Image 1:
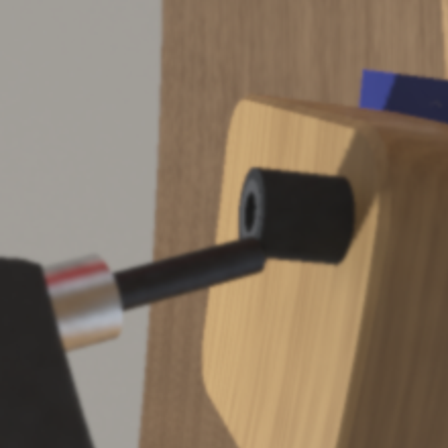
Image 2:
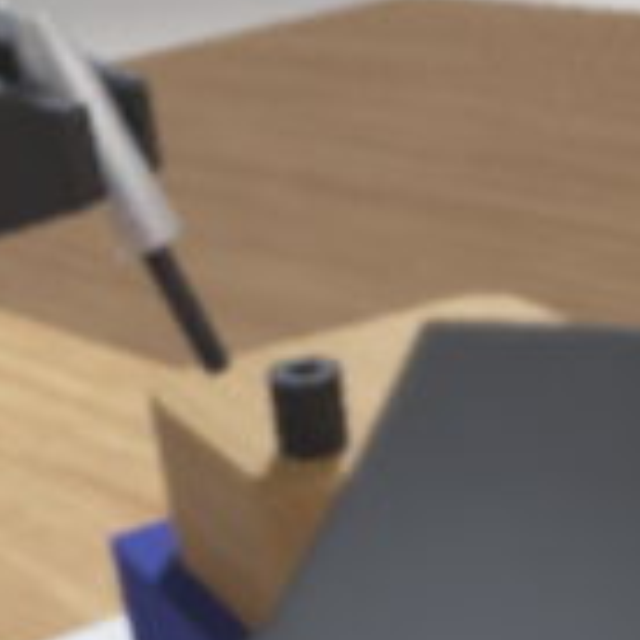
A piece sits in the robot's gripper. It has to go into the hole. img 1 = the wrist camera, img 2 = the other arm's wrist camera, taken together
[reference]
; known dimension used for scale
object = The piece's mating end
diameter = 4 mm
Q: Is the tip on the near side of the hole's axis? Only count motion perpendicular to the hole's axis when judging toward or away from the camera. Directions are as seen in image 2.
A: yes

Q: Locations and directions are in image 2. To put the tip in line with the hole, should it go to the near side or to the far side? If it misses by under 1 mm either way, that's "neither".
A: far side

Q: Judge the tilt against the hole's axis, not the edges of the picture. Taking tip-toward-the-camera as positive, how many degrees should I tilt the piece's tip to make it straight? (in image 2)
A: -8 degrees

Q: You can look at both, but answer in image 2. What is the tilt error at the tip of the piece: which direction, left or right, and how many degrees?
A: Right, 21°
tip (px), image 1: (259, 253)
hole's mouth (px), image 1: (250, 212)
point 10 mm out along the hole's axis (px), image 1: (166, 204)
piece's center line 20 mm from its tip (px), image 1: (84, 301)
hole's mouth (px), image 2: (304, 369)
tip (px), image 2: (220, 372)
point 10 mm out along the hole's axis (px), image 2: (294, 296)
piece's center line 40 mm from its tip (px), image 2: (56, 74)
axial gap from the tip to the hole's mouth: 1.7 mm
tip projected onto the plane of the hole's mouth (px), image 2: (222, 384)
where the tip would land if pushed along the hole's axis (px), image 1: (275, 254)
